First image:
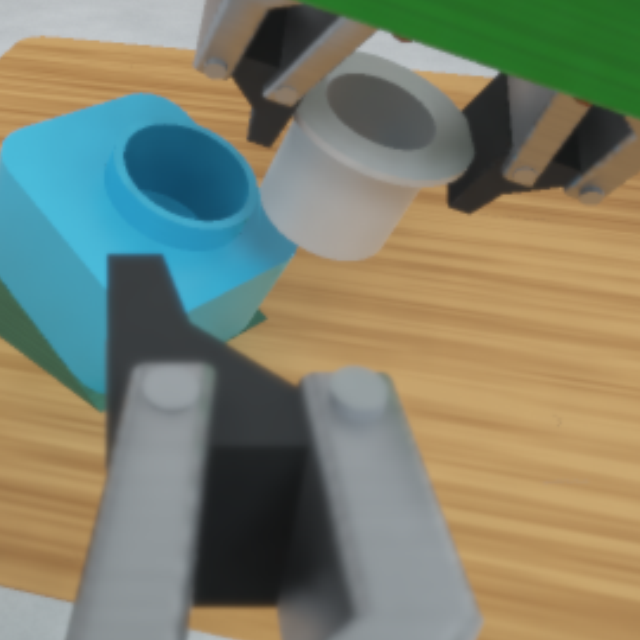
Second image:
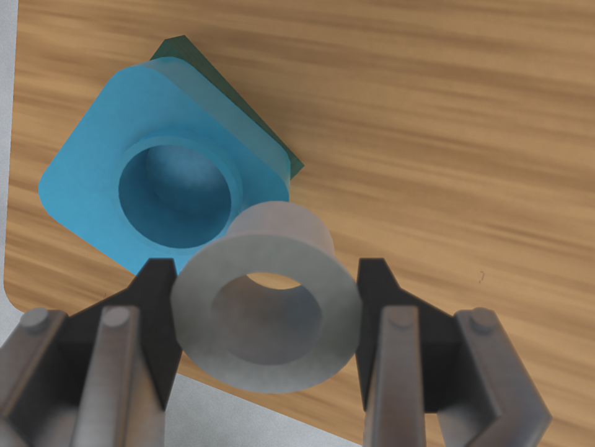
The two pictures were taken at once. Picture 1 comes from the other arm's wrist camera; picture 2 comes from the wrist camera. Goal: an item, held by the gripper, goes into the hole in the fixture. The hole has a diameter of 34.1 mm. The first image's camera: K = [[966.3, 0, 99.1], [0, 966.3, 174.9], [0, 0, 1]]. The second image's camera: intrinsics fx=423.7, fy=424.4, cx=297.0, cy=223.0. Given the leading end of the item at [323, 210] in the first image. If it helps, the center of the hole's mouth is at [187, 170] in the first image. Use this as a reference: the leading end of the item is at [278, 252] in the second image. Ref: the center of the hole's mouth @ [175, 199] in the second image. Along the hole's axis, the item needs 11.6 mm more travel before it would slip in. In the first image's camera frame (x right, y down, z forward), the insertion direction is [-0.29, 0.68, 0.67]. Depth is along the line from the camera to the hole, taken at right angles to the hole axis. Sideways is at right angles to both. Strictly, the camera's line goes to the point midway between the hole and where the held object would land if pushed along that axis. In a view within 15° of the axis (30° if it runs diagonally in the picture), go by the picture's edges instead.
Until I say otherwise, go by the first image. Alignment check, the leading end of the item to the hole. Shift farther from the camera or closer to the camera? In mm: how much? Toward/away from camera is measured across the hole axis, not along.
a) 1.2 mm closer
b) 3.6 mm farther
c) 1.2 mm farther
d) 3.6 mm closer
c
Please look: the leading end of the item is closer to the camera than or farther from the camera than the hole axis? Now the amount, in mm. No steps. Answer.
1.2 mm closer
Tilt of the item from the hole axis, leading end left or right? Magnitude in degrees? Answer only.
3 deg right
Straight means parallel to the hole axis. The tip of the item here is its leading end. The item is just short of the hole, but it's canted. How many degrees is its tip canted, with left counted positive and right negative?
-3°
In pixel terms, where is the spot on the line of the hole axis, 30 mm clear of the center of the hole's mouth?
[231, 82]
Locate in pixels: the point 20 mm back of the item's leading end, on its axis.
[358, 149]
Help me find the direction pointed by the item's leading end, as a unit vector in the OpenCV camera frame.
[-0.24, 0.71, 0.66]
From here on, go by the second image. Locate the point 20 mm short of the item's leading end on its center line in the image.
[271, 291]
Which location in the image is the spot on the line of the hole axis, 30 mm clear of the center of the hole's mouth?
[142, 247]
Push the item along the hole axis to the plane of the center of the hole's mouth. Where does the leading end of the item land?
[280, 234]
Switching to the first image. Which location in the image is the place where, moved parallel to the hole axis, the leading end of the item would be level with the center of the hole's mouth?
[302, 240]
